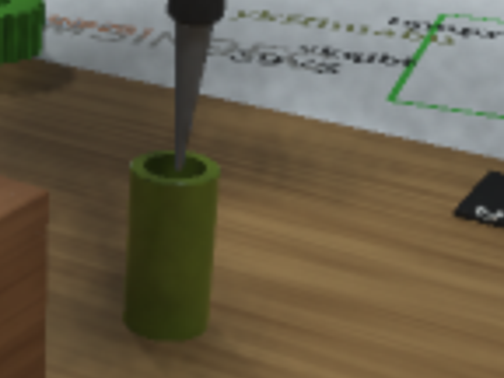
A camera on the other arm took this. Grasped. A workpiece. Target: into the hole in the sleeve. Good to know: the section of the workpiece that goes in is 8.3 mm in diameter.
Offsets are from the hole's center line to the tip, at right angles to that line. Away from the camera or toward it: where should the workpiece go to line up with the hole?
Away from it

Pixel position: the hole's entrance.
(175, 166)

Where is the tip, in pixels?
(178, 168)

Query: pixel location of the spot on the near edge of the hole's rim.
(174, 178)

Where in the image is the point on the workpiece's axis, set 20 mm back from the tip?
(187, 81)

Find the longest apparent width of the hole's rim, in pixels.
63

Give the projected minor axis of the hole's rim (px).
24

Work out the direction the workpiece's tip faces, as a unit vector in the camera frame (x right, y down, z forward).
[-0.03, 0.88, 0.47]

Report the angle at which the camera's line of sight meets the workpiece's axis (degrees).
64

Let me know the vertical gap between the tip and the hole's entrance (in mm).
3.0

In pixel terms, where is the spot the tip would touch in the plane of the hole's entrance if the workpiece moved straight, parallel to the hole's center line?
(177, 180)

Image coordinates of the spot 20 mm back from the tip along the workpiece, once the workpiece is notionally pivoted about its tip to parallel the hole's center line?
(184, 79)

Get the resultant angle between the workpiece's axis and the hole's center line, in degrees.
4
